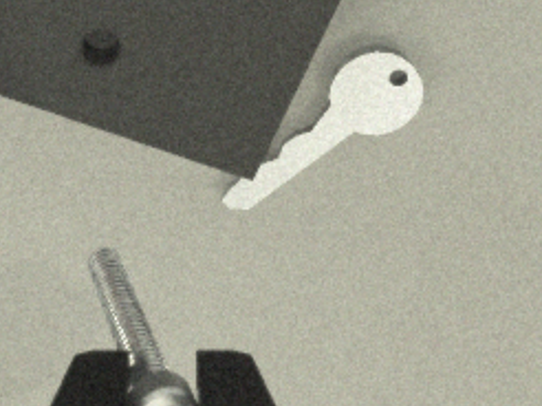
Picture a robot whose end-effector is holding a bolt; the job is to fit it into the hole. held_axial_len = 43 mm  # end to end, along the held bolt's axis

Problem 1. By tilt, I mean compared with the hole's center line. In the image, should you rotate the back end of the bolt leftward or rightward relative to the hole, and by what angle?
Leftward, 13°
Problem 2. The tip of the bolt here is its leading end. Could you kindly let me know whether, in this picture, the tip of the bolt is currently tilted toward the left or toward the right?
The tip is tilted toward the left.
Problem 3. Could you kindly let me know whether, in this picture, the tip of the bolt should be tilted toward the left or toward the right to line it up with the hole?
The tip should be tilted toward the right.
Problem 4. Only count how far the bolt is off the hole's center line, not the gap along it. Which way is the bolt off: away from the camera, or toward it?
away
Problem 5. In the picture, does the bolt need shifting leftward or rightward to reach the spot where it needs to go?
It needs shifting leftward.
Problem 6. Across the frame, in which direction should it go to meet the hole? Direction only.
left
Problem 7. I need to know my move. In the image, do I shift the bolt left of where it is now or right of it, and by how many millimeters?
Left of it, 4.0 mm
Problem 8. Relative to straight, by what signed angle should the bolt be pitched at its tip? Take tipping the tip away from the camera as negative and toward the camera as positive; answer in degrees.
+9°
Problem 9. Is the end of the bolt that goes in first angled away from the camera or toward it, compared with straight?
away
